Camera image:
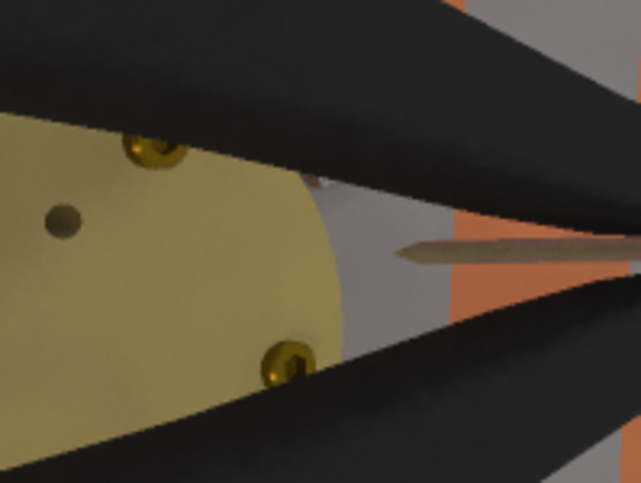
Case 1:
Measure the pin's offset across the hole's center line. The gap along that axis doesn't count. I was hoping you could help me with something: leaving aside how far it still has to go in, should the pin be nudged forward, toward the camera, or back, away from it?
forward
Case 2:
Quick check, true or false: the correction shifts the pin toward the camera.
True
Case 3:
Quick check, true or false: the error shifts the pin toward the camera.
False
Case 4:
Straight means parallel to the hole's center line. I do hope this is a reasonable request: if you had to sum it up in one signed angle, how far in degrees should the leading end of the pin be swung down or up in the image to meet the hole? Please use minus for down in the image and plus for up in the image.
+3.5°
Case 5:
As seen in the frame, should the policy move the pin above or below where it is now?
Above
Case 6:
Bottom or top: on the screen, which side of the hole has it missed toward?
bottom
